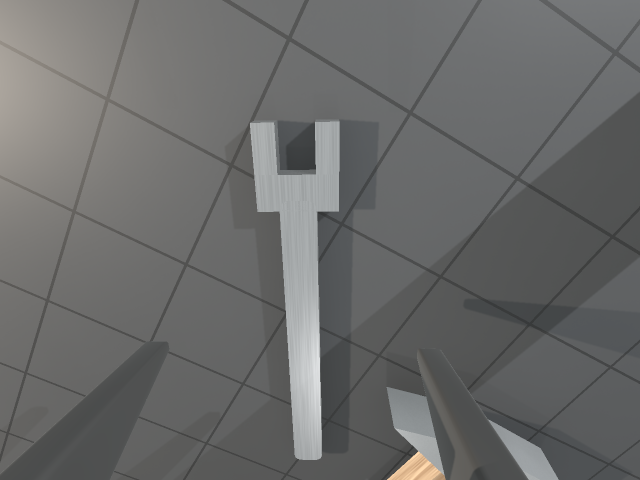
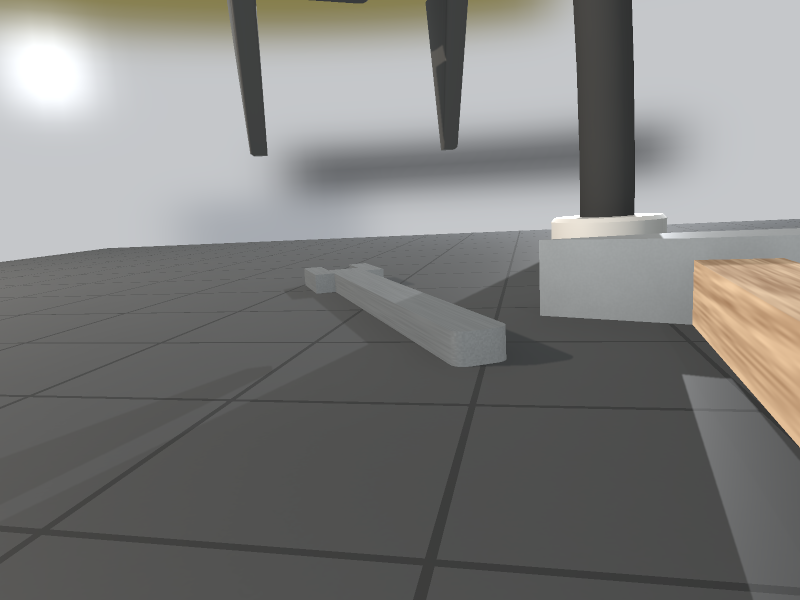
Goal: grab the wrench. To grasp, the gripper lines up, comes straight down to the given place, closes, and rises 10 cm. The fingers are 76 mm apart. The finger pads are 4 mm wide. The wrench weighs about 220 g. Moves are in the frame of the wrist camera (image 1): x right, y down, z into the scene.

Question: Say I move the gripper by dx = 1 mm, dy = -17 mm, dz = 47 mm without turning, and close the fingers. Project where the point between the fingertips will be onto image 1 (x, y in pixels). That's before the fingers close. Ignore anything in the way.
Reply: (301, 279)

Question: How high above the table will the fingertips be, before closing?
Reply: 13 mm

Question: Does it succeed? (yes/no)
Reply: no

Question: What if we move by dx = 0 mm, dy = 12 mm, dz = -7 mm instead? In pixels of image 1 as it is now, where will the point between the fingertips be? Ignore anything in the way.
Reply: (290, 398)

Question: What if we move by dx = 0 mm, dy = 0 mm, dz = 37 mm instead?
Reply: (299, 322)

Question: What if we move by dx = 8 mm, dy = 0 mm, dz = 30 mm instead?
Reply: (317, 326)

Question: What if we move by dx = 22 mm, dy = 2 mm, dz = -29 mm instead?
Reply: (379, 393)
